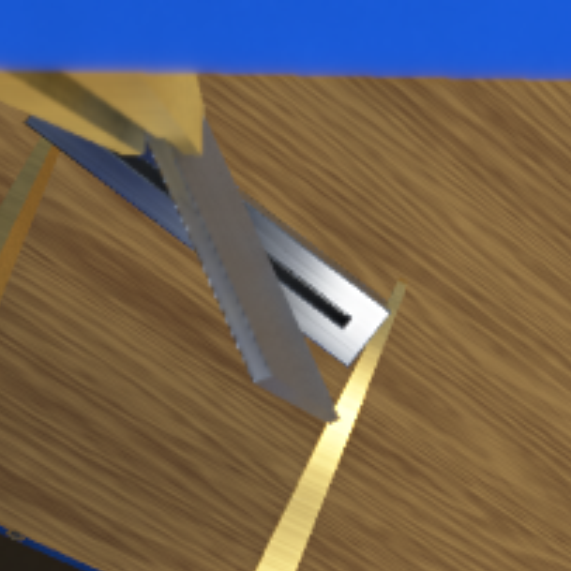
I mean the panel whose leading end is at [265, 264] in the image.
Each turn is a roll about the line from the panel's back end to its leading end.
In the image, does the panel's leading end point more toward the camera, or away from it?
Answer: Away
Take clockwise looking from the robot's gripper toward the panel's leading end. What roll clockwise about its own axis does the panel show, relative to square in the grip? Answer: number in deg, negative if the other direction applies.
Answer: -25
